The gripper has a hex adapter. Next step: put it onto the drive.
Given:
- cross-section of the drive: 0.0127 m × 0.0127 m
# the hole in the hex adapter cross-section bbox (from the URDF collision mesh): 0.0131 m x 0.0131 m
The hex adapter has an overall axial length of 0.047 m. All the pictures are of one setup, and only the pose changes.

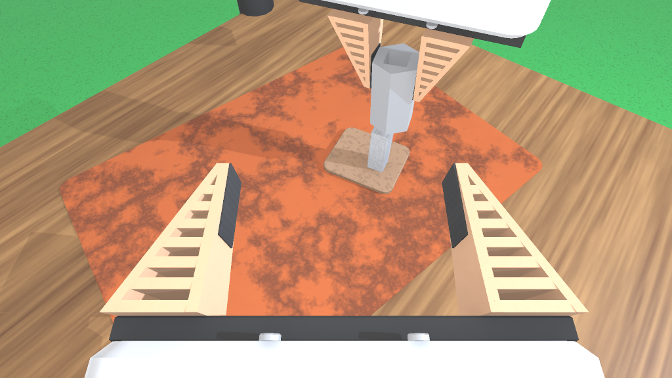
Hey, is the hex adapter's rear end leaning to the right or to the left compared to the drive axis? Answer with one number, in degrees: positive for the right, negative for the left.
-3

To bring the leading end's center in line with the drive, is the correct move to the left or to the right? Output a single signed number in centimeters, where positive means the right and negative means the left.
-0.40

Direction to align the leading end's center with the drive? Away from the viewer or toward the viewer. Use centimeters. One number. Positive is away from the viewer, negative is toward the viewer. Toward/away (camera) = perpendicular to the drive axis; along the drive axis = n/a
-0.10

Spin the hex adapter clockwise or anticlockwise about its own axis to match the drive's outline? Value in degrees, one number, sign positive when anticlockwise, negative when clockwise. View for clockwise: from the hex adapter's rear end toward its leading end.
-7

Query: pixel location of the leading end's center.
(390, 119)

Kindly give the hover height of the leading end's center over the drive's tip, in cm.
0.85

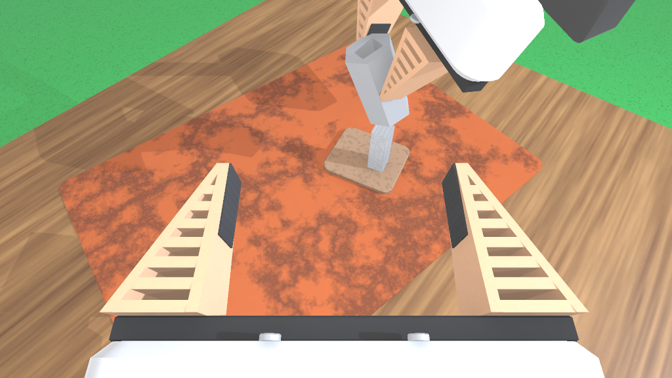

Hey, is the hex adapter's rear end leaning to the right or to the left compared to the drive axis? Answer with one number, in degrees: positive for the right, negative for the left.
-22

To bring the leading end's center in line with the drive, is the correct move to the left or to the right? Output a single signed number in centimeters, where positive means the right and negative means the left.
-0.20

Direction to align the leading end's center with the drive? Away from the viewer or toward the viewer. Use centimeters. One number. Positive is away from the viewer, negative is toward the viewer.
0.14

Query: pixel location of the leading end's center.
(389, 111)

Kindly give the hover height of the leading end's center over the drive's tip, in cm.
1.77

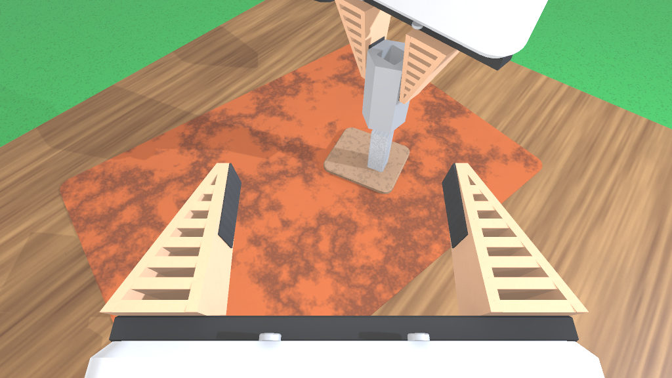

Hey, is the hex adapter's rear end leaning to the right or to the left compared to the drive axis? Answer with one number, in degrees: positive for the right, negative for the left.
0

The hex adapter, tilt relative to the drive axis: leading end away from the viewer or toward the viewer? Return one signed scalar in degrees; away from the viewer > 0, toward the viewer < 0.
0

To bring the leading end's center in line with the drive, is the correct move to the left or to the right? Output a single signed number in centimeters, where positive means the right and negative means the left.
0.12

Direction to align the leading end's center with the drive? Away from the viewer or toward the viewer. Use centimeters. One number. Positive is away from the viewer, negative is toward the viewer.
0.11

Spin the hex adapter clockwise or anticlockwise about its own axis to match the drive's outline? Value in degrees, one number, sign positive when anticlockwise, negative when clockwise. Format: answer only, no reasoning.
20

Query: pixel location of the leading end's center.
(383, 117)

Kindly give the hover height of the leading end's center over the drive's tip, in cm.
1.16

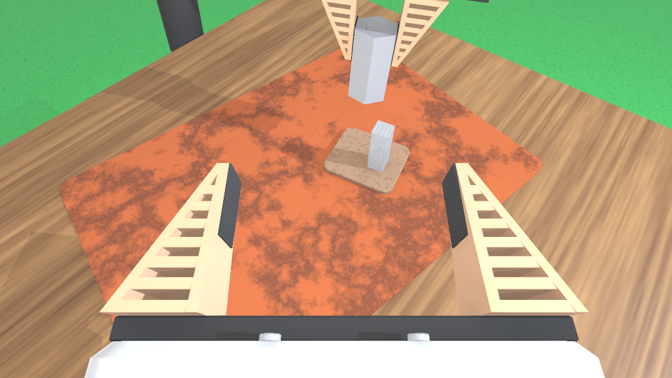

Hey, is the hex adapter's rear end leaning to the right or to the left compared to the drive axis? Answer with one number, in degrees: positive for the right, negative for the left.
3

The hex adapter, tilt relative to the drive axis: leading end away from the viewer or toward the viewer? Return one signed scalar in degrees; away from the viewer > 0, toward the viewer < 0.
-6

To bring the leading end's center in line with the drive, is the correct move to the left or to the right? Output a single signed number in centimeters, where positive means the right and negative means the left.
1.45

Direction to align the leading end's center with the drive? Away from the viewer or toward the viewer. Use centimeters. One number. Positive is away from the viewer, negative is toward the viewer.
-2.51

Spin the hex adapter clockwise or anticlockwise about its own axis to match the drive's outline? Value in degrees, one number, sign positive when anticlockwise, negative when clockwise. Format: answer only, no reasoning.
-16

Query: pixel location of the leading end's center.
(366, 92)

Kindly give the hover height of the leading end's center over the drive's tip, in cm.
0.85

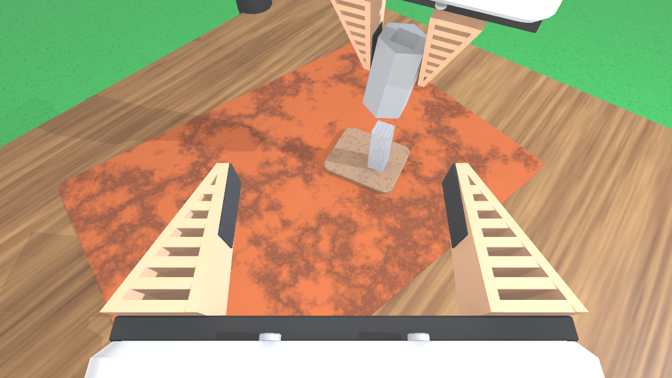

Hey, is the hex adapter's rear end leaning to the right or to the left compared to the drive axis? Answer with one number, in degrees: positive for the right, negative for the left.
7

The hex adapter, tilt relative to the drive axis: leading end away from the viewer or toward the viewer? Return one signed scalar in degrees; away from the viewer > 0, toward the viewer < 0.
2

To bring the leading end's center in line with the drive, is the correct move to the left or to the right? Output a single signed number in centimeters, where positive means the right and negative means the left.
0.18

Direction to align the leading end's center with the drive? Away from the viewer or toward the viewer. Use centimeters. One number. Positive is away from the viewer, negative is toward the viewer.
-0.06

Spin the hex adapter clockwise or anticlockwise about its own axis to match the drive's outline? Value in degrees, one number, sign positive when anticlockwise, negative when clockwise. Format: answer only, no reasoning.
0

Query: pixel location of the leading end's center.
(384, 103)

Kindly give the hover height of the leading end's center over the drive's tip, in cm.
2.19

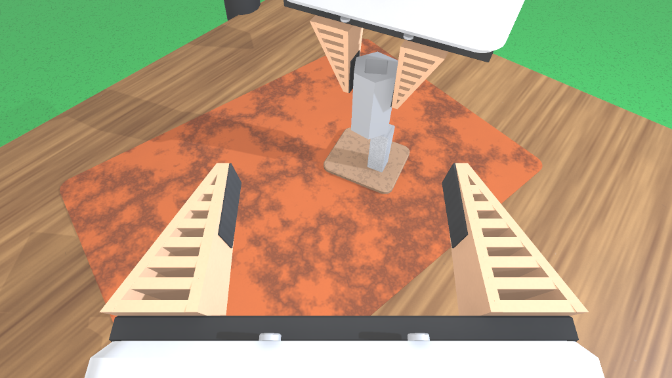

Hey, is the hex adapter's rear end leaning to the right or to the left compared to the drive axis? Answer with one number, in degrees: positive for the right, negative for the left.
0

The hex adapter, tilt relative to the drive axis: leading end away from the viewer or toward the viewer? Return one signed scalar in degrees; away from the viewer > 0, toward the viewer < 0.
0

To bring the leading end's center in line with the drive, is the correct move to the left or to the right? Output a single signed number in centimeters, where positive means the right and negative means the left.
0.96

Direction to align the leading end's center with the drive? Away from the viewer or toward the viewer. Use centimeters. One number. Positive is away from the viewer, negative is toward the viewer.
-0.28

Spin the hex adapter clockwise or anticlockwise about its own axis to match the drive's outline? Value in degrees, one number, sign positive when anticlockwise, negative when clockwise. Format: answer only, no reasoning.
-19

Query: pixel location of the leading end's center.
(369, 124)

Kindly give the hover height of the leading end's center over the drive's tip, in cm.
0.02

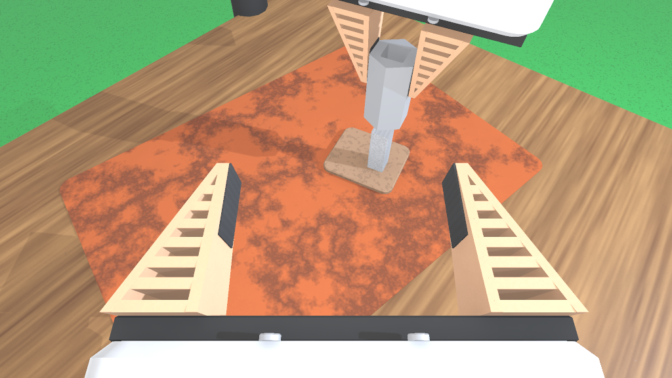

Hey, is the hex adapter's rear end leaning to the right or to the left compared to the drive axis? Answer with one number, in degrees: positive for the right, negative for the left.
0

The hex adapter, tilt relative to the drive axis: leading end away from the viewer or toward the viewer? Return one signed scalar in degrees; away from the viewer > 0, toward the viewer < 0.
0

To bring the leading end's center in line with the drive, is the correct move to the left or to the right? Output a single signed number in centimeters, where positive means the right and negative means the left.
0.00

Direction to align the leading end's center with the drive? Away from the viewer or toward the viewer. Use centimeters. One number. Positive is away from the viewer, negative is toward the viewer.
0.00

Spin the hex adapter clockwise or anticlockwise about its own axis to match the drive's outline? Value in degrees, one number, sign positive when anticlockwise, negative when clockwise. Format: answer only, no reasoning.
0

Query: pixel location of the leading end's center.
(385, 116)

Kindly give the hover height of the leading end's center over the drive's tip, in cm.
1.20

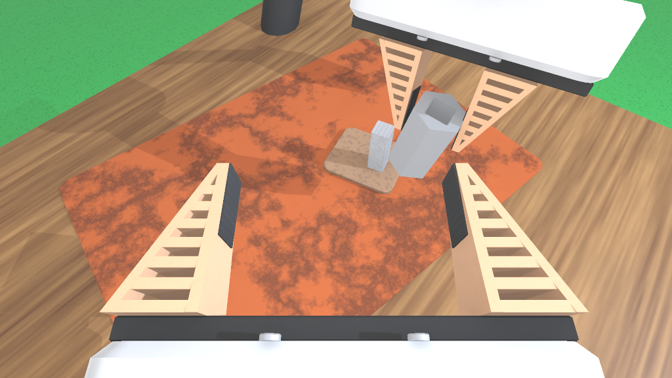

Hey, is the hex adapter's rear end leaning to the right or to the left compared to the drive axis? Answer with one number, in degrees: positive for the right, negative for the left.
10

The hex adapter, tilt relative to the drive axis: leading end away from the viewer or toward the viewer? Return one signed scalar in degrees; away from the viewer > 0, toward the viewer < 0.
4

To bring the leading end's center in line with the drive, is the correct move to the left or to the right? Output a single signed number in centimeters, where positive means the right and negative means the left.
-2.10

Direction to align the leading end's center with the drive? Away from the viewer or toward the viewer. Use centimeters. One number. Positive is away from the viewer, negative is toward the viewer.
2.62

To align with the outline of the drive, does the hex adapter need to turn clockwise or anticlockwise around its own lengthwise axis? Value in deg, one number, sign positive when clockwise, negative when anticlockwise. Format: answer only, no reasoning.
-5

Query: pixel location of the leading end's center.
(409, 160)

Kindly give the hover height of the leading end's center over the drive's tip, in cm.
0.44
